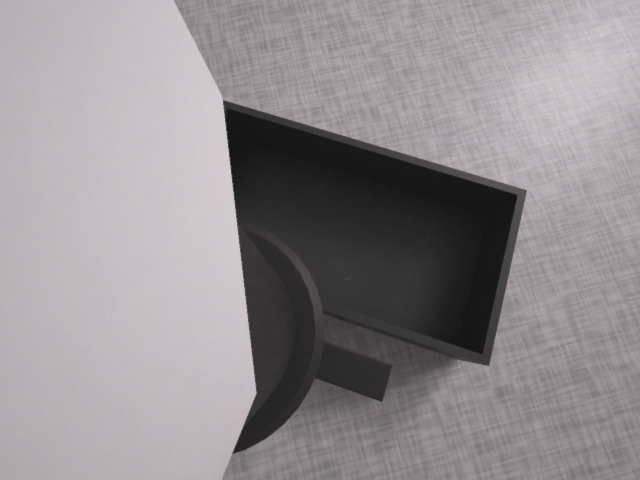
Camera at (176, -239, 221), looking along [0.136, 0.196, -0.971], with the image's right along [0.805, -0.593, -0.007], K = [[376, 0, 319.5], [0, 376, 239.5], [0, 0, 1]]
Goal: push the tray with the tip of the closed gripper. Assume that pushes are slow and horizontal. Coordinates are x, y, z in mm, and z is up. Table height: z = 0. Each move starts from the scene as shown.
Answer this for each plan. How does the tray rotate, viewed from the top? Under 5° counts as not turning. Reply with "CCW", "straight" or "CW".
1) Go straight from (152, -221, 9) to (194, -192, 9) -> CW
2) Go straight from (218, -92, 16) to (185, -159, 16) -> CCW
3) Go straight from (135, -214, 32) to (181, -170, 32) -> CW
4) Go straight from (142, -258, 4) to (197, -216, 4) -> straight
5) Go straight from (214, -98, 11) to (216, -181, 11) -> CCW
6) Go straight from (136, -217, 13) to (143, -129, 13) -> CW
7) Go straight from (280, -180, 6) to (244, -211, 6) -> CW
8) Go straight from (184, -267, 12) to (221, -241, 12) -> CCW
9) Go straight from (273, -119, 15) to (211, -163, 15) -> CCW
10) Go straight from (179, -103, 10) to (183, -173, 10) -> CCW
